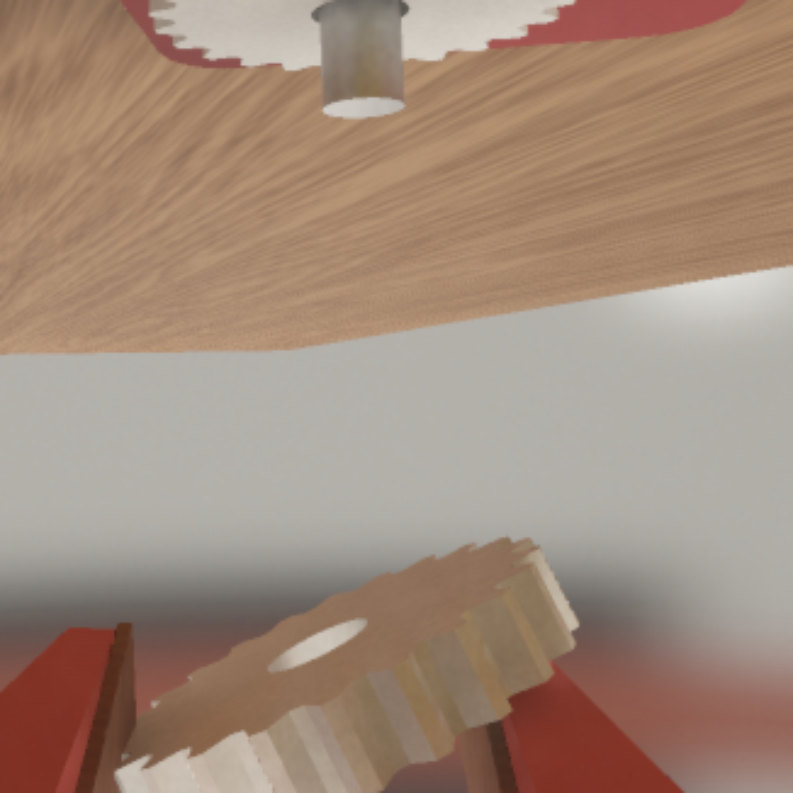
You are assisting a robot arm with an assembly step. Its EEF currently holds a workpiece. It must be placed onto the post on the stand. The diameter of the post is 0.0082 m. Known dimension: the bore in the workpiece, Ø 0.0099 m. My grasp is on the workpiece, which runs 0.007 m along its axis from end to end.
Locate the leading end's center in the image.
(317, 645)
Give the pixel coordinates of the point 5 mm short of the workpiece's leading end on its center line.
(342, 696)
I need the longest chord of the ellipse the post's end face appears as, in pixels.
82
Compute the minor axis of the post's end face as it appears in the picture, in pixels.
19
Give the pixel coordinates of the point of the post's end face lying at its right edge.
(404, 105)
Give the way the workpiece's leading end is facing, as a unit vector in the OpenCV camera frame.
[-0.44, -0.89, 0.09]
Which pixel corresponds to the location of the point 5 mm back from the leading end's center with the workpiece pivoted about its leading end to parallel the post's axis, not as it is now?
(319, 702)
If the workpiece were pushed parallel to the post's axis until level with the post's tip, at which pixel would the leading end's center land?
(298, 81)
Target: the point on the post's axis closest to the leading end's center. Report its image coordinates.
(382, 622)
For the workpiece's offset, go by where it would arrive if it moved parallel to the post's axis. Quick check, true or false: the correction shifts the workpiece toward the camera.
False
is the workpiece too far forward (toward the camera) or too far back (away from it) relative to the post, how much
too far forward, 11.7 mm
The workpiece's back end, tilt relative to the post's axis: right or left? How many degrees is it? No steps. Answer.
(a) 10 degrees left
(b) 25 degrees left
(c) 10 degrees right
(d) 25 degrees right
d
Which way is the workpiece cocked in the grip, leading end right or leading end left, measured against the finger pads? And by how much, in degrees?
27 degrees left
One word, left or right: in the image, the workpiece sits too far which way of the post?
left
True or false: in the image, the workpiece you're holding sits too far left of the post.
True
